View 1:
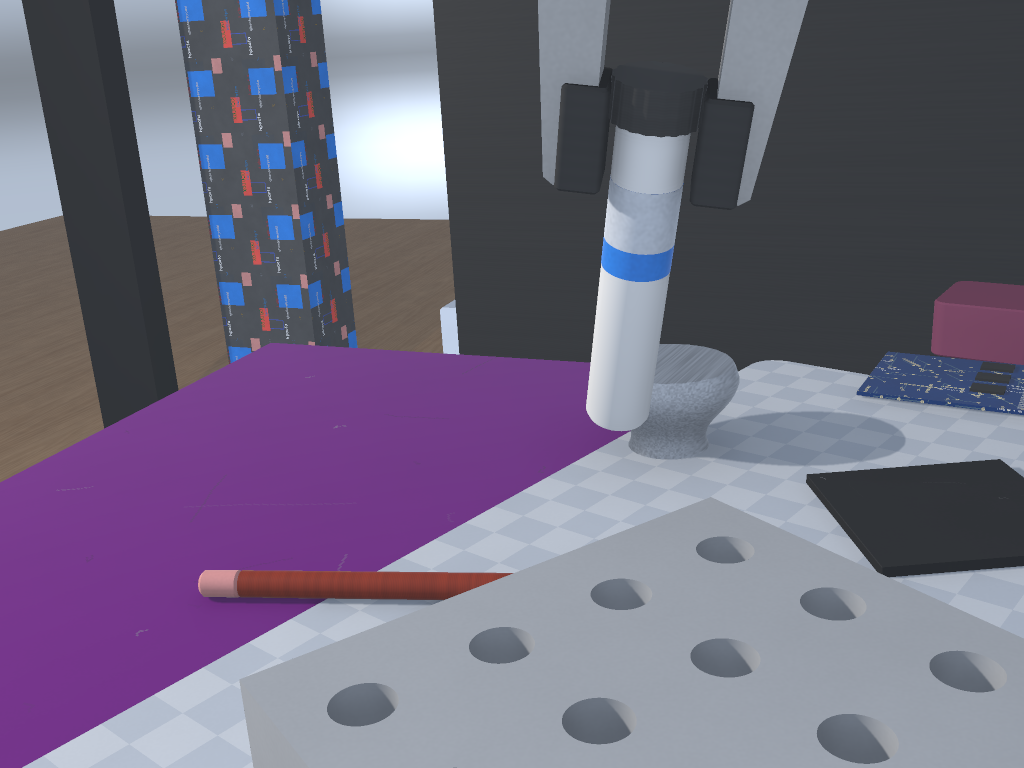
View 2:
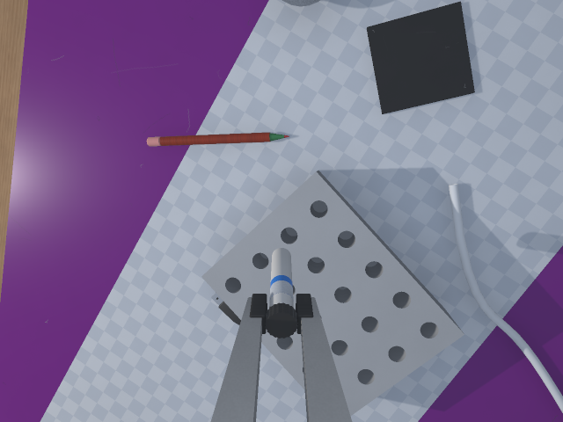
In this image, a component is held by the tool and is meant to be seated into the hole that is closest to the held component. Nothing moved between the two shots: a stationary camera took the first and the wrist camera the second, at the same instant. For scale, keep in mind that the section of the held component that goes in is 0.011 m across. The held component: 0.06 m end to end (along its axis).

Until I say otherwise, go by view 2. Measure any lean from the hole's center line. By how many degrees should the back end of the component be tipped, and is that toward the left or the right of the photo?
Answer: 8°, toward the left.

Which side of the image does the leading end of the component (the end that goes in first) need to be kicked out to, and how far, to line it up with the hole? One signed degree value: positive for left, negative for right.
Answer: -8°

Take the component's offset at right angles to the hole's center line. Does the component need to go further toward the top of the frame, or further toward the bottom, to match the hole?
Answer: Further toward the top

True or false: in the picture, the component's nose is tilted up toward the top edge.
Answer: True

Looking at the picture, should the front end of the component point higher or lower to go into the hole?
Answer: lower
